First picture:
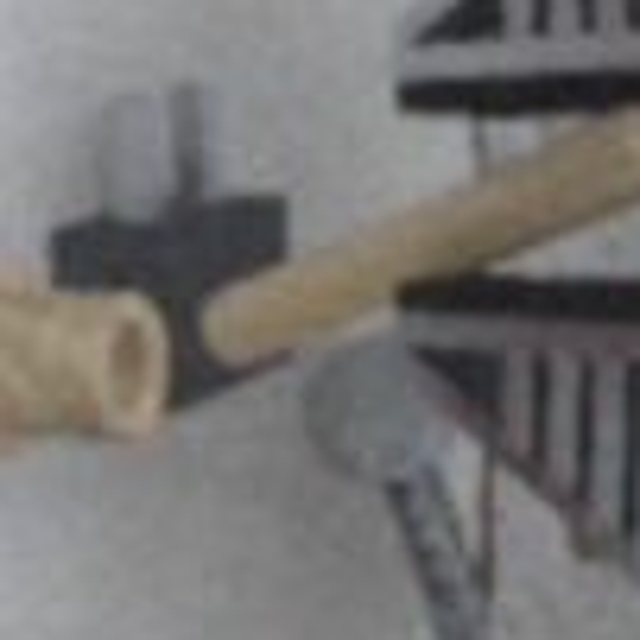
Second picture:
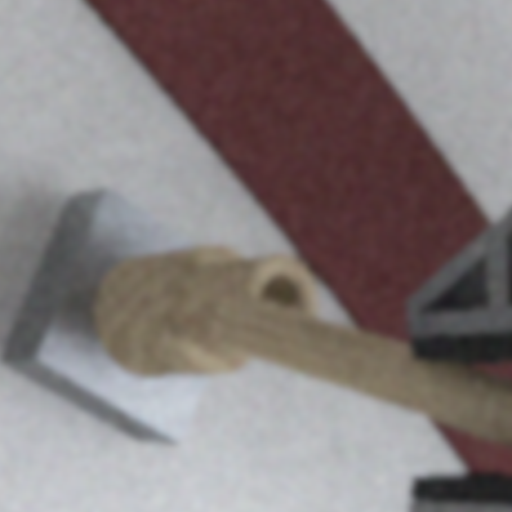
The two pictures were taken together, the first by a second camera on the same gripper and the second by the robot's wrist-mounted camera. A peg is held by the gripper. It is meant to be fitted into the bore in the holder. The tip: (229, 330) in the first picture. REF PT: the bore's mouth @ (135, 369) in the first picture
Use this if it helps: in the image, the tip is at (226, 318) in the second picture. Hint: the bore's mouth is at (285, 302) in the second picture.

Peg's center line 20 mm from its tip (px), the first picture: (419, 249)
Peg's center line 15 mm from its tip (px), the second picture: (366, 364)
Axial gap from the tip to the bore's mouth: 2 mm
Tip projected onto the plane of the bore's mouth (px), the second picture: (211, 320)
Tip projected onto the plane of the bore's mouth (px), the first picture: (201, 329)
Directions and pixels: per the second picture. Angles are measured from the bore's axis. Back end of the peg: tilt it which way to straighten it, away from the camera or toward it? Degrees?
Toward the camera, 21.6°
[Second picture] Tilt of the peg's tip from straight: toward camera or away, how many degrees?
Toward, 21.6°
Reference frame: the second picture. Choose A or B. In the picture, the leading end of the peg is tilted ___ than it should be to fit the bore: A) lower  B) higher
B
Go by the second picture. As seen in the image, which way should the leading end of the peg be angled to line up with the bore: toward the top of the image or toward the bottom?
bottom
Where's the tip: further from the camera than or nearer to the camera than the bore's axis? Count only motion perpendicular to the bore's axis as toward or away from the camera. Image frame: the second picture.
Nearer
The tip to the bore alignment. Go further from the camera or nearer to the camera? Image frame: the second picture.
Further
